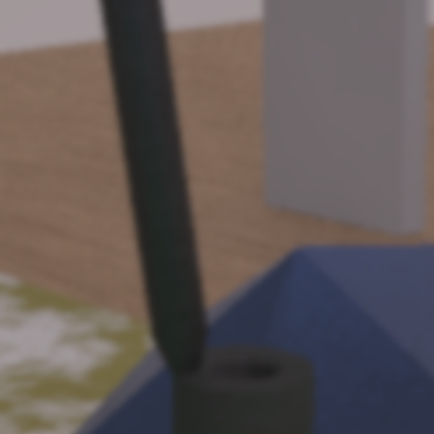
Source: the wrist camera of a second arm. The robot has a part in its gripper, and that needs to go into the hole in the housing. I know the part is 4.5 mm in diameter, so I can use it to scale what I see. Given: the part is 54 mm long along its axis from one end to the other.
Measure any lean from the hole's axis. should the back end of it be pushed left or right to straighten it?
right
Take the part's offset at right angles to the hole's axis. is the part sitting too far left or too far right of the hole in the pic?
too far left
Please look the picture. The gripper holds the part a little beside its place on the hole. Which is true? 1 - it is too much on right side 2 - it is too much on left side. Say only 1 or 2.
2
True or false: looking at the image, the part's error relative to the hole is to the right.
False
